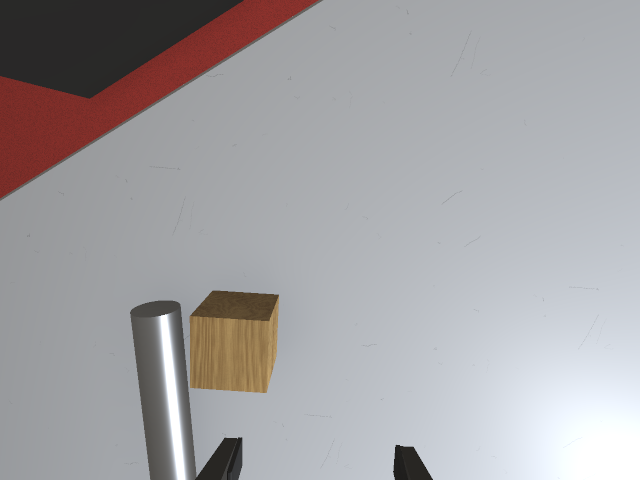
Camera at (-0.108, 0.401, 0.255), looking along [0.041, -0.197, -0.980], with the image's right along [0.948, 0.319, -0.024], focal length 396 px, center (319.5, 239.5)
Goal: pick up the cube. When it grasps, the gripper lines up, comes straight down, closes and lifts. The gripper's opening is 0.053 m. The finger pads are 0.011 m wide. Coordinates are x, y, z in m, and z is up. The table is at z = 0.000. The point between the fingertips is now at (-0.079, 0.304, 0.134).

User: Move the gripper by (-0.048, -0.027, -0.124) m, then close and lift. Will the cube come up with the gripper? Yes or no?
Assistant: Yes

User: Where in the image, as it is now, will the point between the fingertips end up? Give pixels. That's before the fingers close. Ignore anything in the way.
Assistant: (242, 330)

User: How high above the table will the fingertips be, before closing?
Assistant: 0.011 m

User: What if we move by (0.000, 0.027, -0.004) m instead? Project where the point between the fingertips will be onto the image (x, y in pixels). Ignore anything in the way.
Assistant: (342, 382)

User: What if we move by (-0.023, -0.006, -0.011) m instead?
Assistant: (256, 427)

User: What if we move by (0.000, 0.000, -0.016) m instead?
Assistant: (319, 424)

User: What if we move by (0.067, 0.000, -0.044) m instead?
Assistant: (457, 427)
